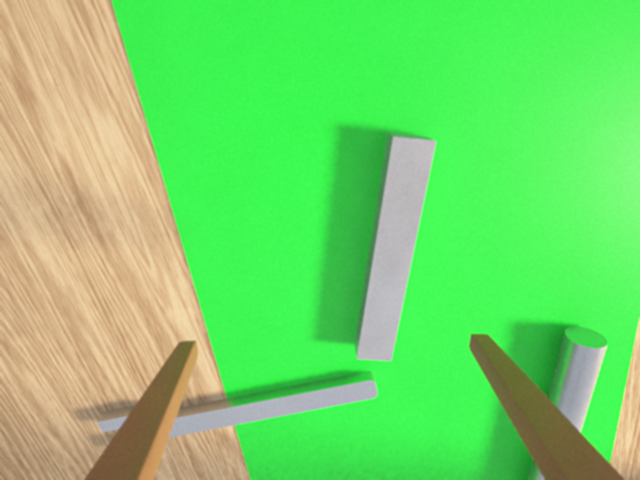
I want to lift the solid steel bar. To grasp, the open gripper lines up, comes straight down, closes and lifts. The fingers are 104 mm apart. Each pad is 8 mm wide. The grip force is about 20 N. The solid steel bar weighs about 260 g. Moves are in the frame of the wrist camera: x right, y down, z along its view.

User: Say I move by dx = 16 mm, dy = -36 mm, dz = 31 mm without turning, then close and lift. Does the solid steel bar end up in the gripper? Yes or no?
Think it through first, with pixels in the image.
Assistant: Open fingertips: [254, 250] and [480, 245]
Their height above the table: 30 mm
Way in: clear.
Between the pads: nothing. They close 17 mm short of it.
Answer: No

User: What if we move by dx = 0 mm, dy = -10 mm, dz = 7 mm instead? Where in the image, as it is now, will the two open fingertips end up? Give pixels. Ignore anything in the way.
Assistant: [202, 316] and [463, 310]

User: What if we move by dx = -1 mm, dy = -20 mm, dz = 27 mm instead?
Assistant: [213, 285] and [446, 280]

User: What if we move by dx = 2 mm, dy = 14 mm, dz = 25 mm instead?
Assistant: [219, 364] and [454, 357]

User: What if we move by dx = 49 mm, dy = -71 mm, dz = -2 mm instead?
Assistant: [328, 158] and [601, 155]

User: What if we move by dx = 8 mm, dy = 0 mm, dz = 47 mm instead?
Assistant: [242, 322] and [452, 317]

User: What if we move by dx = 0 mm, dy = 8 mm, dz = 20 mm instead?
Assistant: [211, 353] and [452, 346]

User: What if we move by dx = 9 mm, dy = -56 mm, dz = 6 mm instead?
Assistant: [224, 199] and [485, 196]

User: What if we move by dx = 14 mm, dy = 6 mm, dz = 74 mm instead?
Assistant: [261, 322] and [446, 318]
